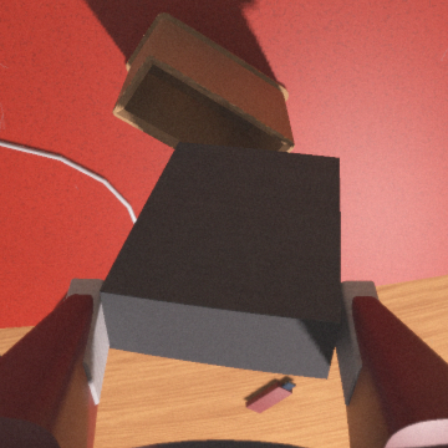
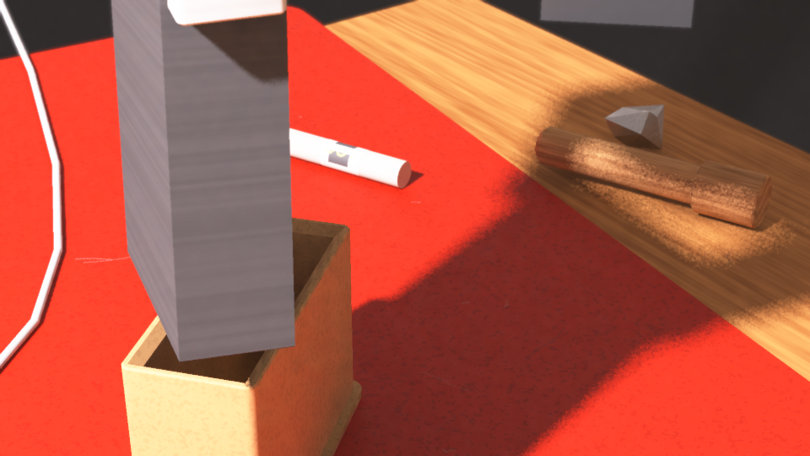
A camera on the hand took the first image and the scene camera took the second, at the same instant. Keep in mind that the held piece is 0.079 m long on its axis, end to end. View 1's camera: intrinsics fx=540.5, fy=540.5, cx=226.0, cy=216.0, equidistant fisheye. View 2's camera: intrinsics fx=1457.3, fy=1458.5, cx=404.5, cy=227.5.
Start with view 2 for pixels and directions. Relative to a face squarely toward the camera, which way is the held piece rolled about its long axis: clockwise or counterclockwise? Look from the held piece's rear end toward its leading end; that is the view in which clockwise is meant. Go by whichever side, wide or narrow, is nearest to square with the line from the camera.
Counterclockwise

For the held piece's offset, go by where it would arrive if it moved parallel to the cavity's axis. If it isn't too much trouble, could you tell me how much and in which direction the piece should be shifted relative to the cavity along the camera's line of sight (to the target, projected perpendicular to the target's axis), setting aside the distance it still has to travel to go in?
20.5 mm away from the camera

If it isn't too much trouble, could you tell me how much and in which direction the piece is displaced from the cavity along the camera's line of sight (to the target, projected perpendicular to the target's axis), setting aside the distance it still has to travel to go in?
20.5 mm toward the camera

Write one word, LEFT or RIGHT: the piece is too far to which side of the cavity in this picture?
LEFT

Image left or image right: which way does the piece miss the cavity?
Image left

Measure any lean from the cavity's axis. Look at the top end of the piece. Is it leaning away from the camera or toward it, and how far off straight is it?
Away from the camera, 10 degrees

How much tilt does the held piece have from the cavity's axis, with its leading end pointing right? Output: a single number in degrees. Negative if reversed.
-2

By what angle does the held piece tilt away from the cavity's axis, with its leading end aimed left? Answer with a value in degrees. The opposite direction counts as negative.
2

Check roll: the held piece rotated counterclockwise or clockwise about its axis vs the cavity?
Counterclockwise

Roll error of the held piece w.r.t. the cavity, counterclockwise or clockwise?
Counterclockwise
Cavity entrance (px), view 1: (204, 128)
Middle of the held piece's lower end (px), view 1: (256, 174)
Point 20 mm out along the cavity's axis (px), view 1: (202, 157)
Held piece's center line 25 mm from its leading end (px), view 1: (247, 213)
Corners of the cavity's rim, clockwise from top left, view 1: (152, 66), (284, 146), (251, 185), (122, 111)
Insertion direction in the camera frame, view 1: [0.00, -0.61, 0.79]
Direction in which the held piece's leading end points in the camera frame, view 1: [0.17, -0.55, 0.82]
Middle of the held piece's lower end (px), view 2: (204, 295)
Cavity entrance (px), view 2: (244, 290)
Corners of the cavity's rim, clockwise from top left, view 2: (244, 217), (333, 230), (243, 376), (140, 359)
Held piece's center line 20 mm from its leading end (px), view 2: (200, 195)
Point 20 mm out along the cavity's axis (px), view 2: (238, 205)
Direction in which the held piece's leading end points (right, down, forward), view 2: [0.00, 0.94, 0.34]
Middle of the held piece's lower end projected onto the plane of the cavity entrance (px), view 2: (209, 349)
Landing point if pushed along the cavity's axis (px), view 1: (255, 156)

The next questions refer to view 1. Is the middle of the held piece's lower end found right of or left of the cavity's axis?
Right
